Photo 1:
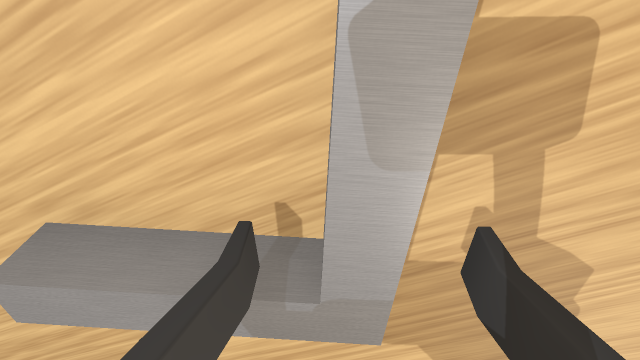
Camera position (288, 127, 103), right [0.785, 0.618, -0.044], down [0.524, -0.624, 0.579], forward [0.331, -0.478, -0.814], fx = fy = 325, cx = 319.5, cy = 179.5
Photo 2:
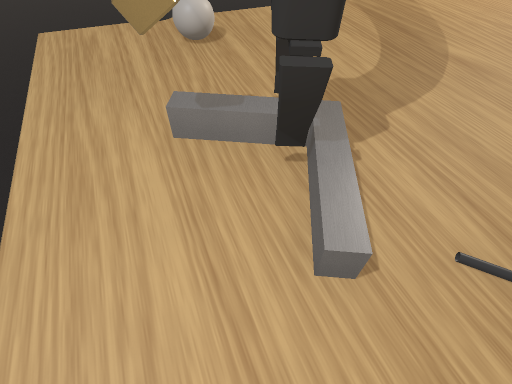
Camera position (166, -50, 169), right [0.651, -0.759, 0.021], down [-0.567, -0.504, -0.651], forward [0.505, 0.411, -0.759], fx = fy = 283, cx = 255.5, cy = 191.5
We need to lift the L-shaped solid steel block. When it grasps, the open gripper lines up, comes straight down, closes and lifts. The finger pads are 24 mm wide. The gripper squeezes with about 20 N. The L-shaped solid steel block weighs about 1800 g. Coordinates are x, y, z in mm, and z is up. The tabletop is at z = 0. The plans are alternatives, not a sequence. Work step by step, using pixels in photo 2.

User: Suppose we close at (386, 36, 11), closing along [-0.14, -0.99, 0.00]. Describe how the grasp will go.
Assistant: Open fingertips: (305, 105) and (368, 141)
Their height above the table: 11 mm
Way in: clear.
The fingers overlap it by 21 mm from their tips.
They meet a corner or a slope.
That's too steep for friction to hold.
Answer: It slips out as the fingers close.

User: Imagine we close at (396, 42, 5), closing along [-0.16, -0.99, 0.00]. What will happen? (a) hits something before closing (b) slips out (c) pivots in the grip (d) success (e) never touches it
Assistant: Open fingertips: (306, 104) and (364, 139)
Their height above the table: 5 mm
Way in: clear.
The fingers overlap it by 28 mm from their tips.
They meet a corner or a slope.
That's too steep for friction to hold.
Answer: b
